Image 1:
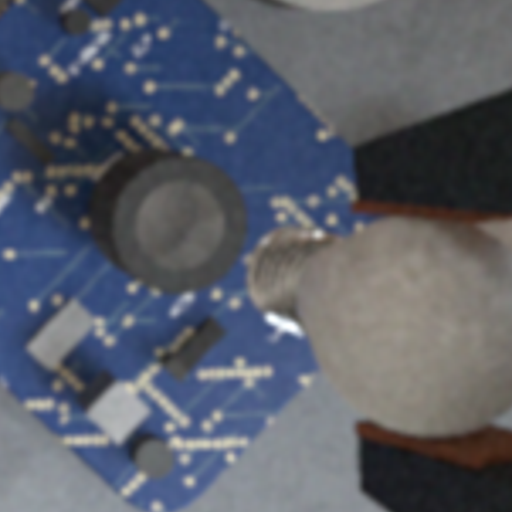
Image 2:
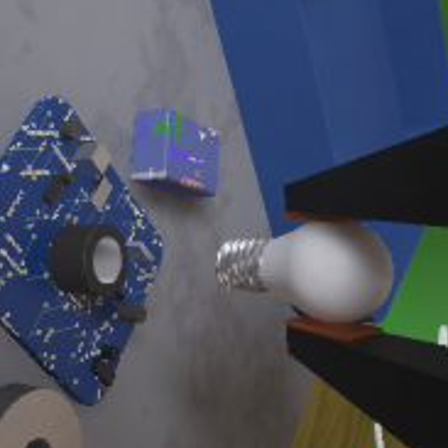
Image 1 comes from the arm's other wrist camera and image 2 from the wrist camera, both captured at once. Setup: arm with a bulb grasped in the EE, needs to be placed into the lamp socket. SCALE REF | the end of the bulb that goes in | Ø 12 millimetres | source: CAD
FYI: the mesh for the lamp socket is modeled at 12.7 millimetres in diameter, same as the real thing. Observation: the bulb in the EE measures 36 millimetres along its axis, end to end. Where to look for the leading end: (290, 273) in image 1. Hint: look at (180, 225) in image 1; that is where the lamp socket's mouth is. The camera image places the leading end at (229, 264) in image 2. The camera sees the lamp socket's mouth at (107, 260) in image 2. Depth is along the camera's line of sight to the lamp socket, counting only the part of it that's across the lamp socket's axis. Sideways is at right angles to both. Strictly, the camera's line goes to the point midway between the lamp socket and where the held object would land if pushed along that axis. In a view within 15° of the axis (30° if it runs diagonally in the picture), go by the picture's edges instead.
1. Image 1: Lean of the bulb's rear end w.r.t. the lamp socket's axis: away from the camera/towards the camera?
Away

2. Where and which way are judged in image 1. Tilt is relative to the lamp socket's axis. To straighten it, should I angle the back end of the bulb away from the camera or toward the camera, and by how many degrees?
Toward the camera, 7 degrees

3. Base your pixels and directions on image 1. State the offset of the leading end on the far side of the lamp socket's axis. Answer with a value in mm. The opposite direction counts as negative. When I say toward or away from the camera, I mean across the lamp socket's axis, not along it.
1
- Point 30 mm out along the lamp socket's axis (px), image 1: (258, 262)
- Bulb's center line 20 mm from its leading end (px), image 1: (391, 311)
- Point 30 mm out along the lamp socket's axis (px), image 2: (205, 263)
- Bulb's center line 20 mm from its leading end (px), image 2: (309, 268)
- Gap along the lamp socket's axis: 37 mm
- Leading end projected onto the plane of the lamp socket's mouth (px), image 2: (105, 260)
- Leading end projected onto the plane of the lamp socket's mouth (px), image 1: (188, 226)

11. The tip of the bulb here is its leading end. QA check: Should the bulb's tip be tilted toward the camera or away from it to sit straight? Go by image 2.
The tip should be tilted 7° toward the camera.
